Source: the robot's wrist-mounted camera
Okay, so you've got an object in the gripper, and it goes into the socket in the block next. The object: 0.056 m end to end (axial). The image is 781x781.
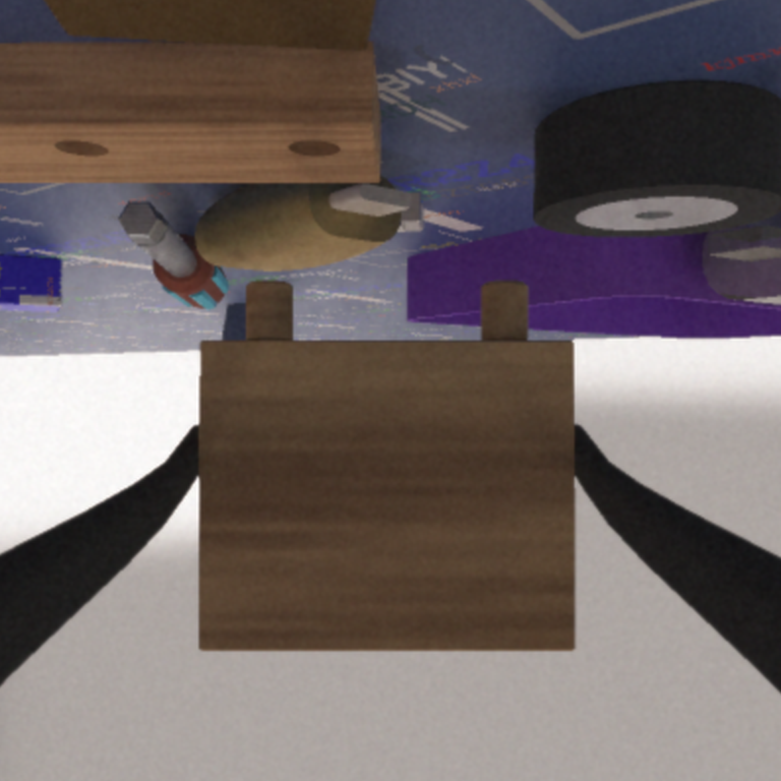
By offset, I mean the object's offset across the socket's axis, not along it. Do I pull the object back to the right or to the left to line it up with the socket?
left
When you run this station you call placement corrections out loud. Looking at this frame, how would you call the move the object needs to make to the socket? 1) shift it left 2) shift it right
1
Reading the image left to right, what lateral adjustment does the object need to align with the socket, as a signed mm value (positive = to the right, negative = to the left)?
-30 mm
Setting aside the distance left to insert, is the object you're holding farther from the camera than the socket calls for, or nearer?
Nearer
